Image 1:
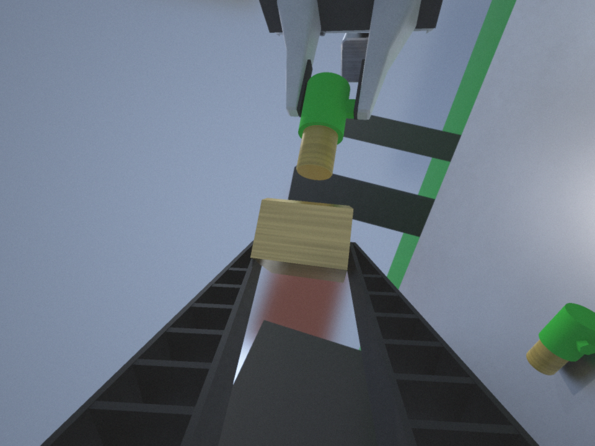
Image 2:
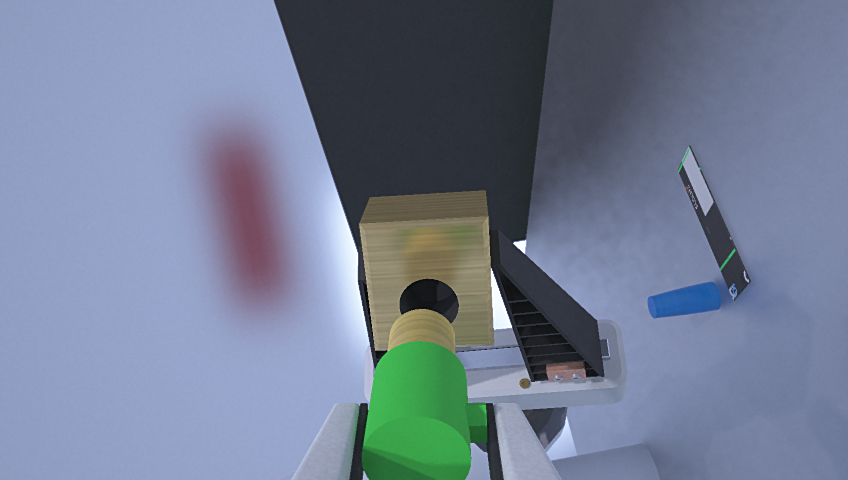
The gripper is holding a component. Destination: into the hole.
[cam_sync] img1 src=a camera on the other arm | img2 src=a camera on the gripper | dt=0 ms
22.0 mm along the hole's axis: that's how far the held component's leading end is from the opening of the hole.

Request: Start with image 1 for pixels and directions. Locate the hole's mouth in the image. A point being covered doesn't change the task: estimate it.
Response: [309, 213]
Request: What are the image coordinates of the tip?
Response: [314, 172]
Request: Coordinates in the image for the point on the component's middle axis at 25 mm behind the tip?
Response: [321, 129]
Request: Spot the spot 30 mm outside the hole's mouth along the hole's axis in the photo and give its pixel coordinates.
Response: [317, 156]
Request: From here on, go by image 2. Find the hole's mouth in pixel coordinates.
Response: [428, 305]
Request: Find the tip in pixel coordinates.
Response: [422, 336]
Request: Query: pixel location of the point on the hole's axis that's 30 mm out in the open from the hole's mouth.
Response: [423, 356]
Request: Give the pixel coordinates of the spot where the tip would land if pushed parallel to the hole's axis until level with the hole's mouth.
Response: [426, 300]
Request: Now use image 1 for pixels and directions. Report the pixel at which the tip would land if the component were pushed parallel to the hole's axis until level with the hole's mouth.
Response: [308, 214]
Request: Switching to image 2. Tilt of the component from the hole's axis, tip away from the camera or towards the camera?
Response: towards
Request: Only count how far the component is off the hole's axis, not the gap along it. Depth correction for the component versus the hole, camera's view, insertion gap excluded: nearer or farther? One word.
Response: farther
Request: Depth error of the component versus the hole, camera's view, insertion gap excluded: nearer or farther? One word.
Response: nearer
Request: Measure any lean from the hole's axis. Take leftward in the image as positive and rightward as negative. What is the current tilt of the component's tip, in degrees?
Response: 2°
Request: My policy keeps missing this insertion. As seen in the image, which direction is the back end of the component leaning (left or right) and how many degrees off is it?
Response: Right, 2 degrees
